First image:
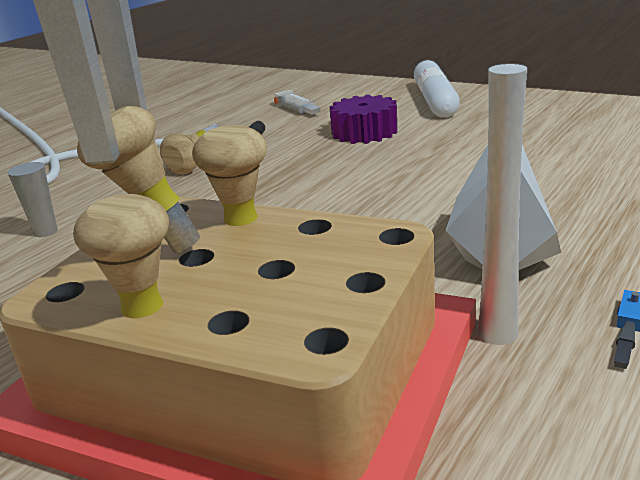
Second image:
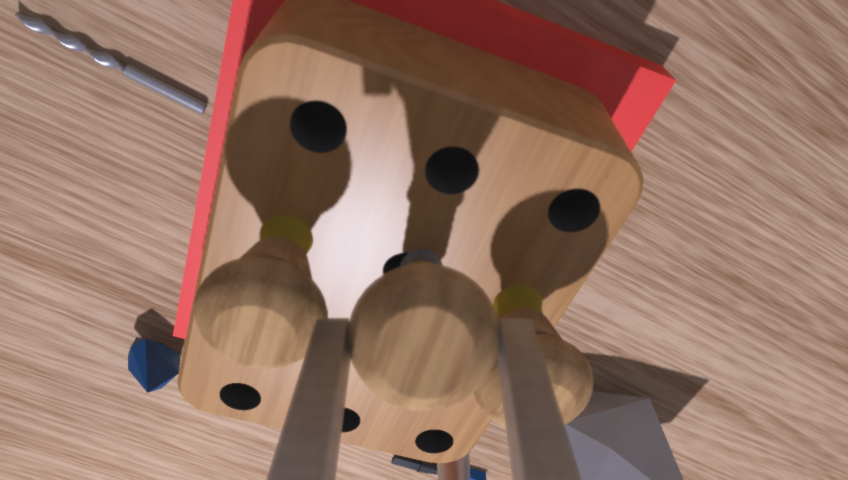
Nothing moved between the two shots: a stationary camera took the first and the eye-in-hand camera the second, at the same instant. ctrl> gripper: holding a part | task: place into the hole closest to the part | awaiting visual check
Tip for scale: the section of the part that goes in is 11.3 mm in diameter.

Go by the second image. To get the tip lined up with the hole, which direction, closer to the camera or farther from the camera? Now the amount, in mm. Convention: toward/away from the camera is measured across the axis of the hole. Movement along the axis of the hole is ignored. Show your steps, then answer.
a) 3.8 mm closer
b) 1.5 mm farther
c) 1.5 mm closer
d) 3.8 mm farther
The second image: tip at (421, 269), hole at (406, 272)
The first image: tip at (187, 244), hole at (196, 257)
Let g be the gap along the axis, d the offset away from the second image's camera, and s the offset to the right in the second image
s ≈ 3.8 mm
In the second image it looks -0.7 mm out along the axis: 0.62 g + 0.78 d - 0.01 s = -0.7
In the first image it looks 5.5 mm out along the axis: 0.88 g - 0.16 d + 0.44 s = 5.5
Solving: g = 3.7 mm, d = -3.8 mm
Answer: d
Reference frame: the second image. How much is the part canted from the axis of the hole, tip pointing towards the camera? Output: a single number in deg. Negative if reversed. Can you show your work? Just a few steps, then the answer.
If it were straight, the part would be seen about 38° from end-on
It's seen about 16° from end-on
Its rear end leans 38 - 16 = 22° closer to the camera, so its tip points farther from the camera
Answer: -22
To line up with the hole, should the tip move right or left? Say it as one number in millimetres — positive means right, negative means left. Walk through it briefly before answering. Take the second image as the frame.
Tip at (421, 269), hole at (406, 272)
Gap along the axis ≈ 3.7 mm
Pushed straight in, it lands at (421, 260)
Its miss has a component of 14.5 px right
Scale that way ≈ 3.8 px/mm
Offset = 14.5 / 3.8 = 3.8 mm
Answer: -3.8
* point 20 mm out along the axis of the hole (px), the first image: (186, 207)
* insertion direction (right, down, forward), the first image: [0.09, 0.88, 0.47]
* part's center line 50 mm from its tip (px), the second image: (424, 349)
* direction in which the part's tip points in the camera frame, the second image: [-0.01, -0.23, 0.97]
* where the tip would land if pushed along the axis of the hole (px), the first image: (189, 252)
